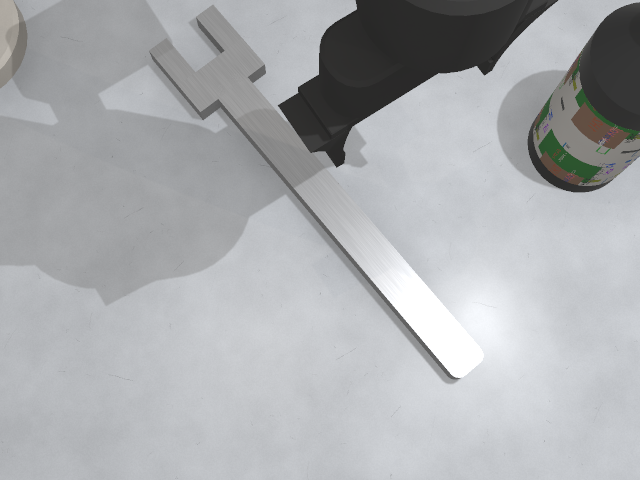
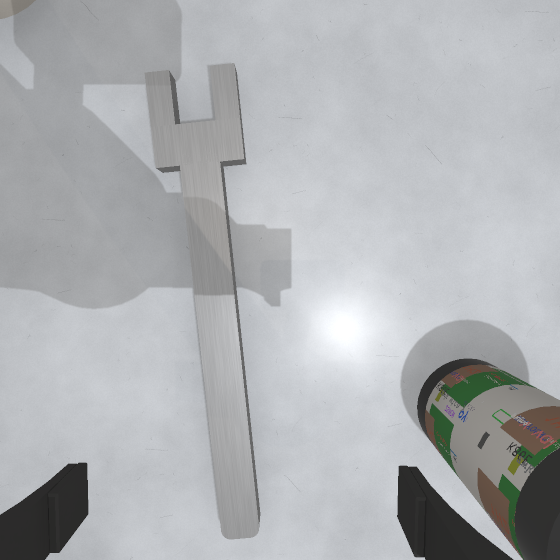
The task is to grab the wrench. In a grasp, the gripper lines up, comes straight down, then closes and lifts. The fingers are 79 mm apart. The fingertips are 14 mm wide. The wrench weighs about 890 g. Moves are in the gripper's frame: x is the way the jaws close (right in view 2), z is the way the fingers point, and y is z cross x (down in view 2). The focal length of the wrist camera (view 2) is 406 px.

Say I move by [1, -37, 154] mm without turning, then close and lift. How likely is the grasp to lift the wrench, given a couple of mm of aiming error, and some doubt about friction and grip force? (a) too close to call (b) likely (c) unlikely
c

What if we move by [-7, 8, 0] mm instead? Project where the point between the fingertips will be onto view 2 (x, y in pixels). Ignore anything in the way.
[215, 517]

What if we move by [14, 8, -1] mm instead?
[296, 522]

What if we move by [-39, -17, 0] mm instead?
[90, 424]

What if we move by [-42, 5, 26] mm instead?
[119, 454]

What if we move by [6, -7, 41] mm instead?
[272, 402]
